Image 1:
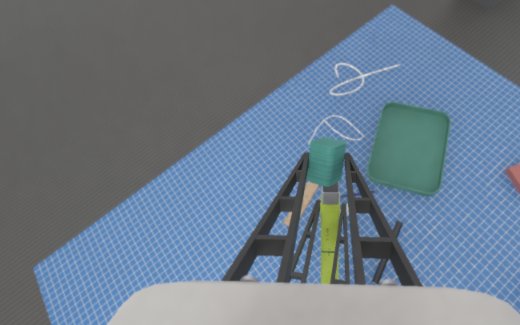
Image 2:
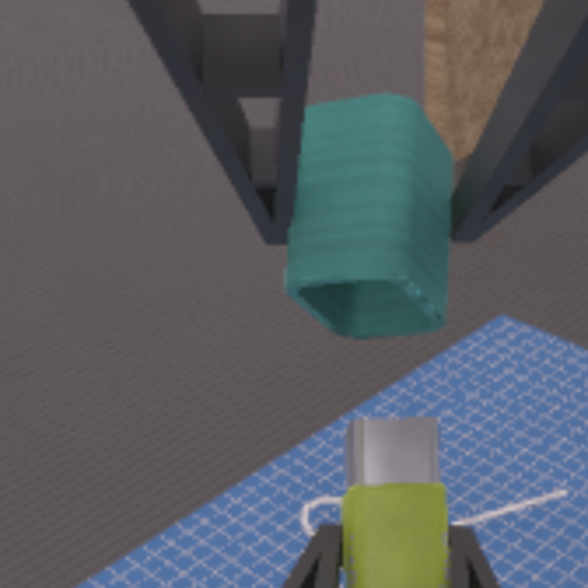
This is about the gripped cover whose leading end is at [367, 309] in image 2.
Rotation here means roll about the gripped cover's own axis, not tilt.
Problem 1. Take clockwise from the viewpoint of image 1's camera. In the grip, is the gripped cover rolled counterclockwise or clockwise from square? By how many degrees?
27.2 deg clockwise
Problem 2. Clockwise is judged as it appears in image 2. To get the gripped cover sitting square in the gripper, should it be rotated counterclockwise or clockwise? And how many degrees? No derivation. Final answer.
27.2 deg clockwise
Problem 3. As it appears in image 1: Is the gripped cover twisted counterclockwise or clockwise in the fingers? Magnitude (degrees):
27.2 deg clockwise
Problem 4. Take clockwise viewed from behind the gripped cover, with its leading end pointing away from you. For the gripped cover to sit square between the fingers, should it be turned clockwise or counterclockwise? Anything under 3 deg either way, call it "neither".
Counterclockwise
